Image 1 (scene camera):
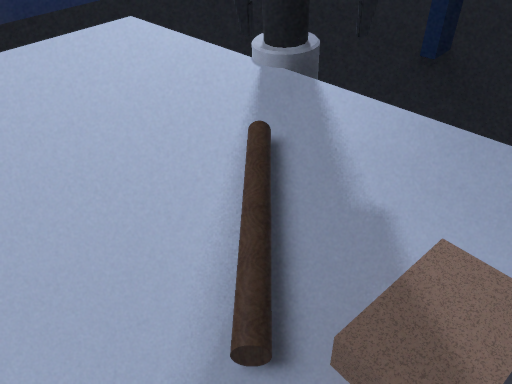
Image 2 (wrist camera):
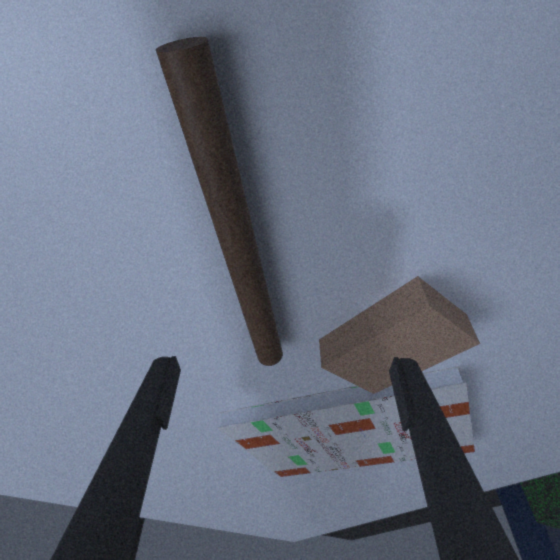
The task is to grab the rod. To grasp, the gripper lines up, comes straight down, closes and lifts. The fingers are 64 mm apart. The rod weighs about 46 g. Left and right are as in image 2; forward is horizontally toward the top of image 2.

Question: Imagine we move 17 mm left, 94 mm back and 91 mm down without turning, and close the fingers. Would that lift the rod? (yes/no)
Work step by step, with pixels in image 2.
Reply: Open fingertips: (209, 322) and (306, 322)
Their height above the table: 27 mm
Way in: clear.
Between the pads: nothing. They close 6 mm short of it.
Answer: no
